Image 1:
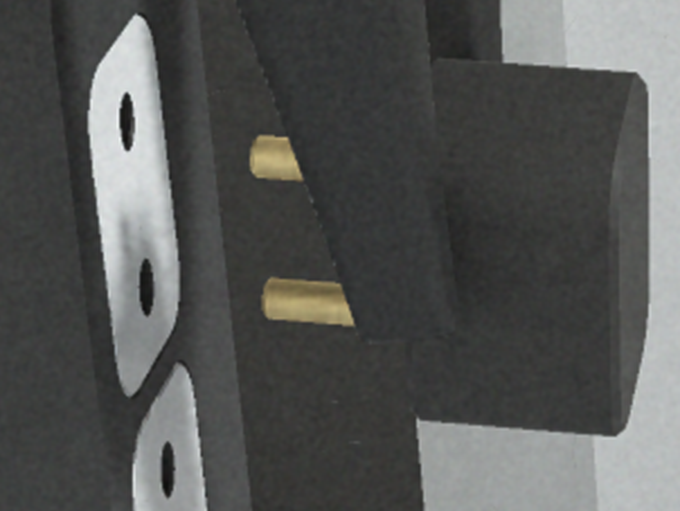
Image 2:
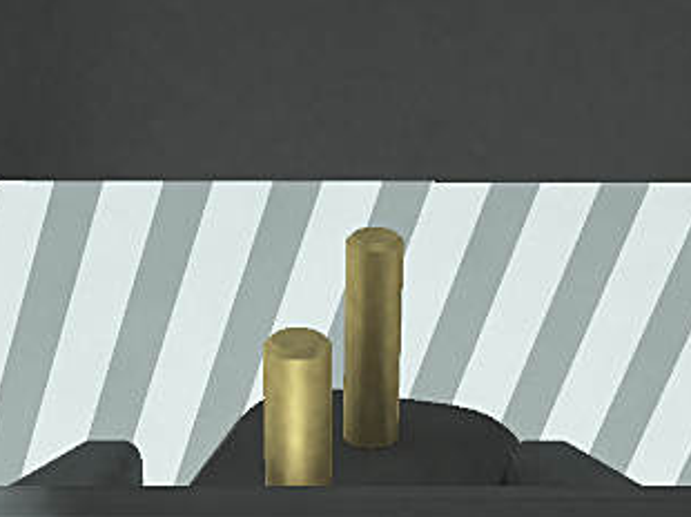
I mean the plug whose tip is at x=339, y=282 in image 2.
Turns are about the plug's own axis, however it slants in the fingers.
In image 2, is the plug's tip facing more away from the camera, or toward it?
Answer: toward

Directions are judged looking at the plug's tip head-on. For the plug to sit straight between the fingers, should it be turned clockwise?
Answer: no
